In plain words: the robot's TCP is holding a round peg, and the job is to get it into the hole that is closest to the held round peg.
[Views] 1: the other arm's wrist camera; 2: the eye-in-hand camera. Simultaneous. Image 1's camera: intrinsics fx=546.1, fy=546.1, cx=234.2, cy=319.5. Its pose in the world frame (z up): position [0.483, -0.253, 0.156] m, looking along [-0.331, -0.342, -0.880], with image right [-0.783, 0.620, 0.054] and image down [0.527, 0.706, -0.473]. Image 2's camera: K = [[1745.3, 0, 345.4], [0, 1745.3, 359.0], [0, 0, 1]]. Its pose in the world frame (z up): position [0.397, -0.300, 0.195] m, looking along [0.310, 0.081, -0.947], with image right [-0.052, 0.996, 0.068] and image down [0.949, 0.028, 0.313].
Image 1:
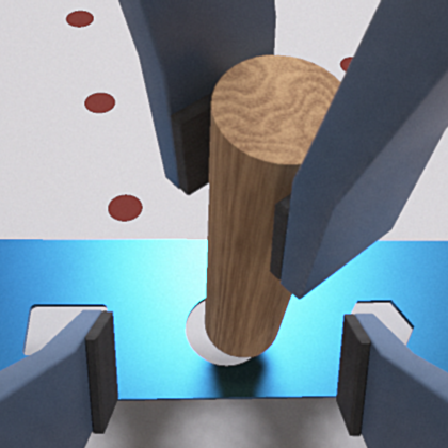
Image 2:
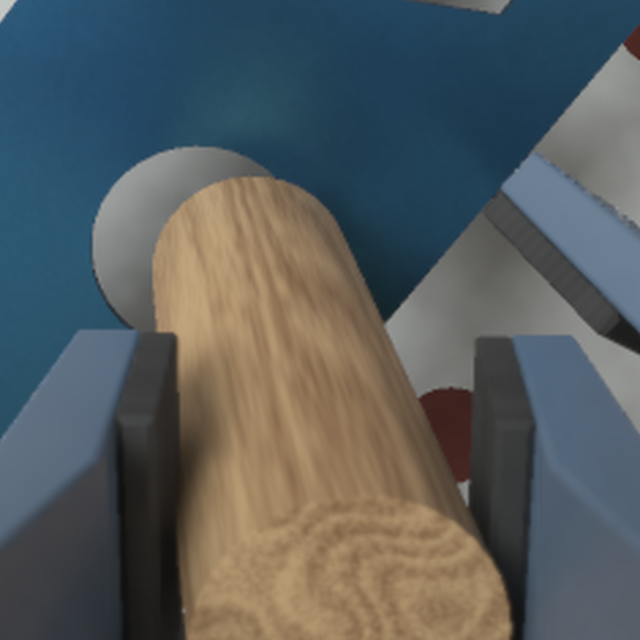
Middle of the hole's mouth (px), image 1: (225, 327)
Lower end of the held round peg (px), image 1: (242, 322)
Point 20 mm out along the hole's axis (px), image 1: (229, 286)
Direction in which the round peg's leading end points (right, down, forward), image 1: [-0.06, 0.40, 0.91]
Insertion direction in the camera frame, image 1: [-0.05, 0.47, 0.88]
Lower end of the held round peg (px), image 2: (251, 272)
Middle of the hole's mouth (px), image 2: (199, 252)
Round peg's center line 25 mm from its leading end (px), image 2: (277, 370)
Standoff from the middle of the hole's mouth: 9.3 mm
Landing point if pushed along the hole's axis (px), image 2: (249, 246)
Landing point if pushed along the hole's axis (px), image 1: (239, 339)
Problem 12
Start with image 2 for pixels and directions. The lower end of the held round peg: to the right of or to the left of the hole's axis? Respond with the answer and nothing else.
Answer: Right
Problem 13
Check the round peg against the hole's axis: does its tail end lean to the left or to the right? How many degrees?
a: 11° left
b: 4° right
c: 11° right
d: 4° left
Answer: b
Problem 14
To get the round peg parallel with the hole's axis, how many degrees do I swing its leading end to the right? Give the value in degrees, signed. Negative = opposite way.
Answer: 4
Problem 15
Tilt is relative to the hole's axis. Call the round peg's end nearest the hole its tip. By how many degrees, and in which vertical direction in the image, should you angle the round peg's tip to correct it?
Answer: 2° down
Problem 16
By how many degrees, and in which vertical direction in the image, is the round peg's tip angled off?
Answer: 2° up
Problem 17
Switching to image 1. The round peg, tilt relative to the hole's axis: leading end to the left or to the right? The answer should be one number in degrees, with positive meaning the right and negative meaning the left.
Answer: -1
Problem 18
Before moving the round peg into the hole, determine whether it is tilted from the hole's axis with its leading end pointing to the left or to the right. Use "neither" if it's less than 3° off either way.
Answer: neither
